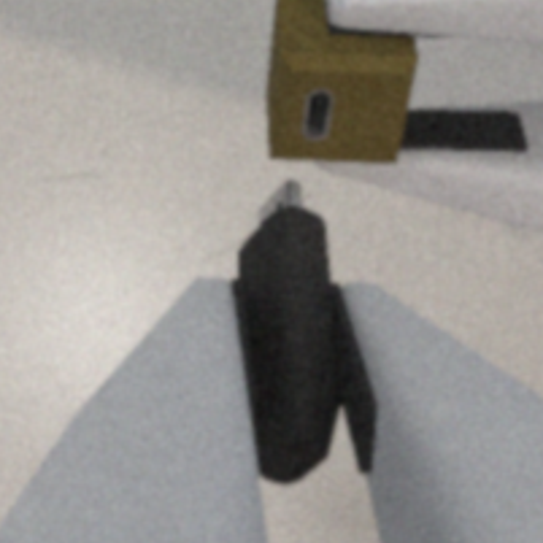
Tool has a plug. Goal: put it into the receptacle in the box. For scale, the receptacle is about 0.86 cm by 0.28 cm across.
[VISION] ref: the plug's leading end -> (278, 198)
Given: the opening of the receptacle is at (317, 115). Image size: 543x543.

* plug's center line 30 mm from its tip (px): (289, 387)
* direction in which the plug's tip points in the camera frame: [0.05, -0.69, 0.72]
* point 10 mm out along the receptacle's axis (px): (322, 165)
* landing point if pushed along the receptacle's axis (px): (274, 117)

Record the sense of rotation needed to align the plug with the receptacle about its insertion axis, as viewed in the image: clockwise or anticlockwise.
anticlockwise

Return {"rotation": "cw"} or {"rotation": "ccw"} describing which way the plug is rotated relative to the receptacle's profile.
{"rotation": "cw"}

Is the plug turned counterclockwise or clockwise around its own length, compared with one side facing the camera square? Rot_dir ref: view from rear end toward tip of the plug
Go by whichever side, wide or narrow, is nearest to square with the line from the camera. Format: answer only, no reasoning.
clockwise

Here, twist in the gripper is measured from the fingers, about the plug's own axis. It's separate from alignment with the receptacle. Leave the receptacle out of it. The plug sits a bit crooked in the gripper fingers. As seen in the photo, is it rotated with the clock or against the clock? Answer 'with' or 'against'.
with

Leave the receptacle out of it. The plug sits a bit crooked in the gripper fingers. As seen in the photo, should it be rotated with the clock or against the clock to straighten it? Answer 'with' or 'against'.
against

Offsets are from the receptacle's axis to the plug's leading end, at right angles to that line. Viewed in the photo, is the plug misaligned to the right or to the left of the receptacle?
Left
